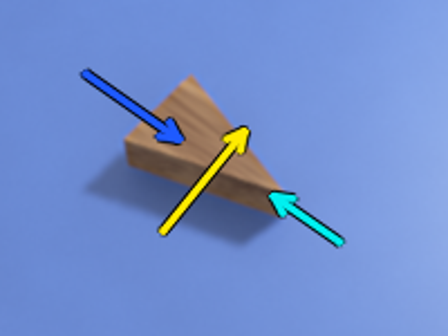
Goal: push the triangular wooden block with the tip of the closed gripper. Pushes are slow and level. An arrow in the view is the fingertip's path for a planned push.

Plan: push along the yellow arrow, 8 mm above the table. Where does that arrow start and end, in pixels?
From (163, 231) to (244, 131)

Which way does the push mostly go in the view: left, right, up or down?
up

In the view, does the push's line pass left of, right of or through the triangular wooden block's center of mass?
Right of it

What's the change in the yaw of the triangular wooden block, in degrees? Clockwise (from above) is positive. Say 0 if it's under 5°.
-49
